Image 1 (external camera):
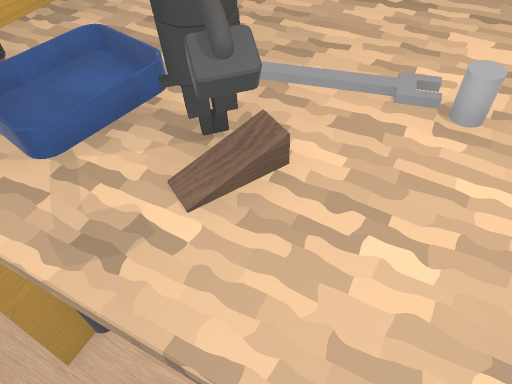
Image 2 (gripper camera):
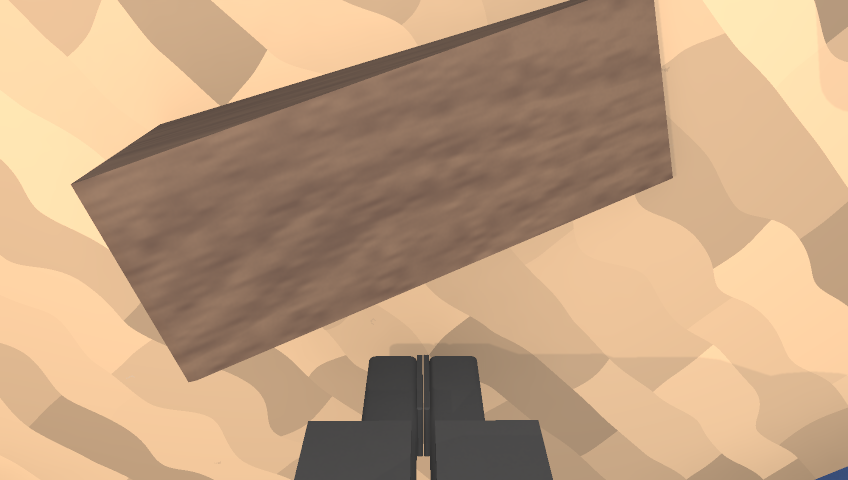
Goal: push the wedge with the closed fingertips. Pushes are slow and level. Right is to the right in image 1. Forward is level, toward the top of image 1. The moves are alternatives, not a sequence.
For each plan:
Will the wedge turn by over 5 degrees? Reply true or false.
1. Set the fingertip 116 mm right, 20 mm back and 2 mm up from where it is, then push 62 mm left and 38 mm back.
true
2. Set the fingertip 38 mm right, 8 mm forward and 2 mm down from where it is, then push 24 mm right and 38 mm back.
true
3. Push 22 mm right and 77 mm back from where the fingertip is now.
true
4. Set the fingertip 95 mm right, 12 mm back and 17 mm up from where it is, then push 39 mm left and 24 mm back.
false
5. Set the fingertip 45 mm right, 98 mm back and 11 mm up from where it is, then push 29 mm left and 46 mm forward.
true
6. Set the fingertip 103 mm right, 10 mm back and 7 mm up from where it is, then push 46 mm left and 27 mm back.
false
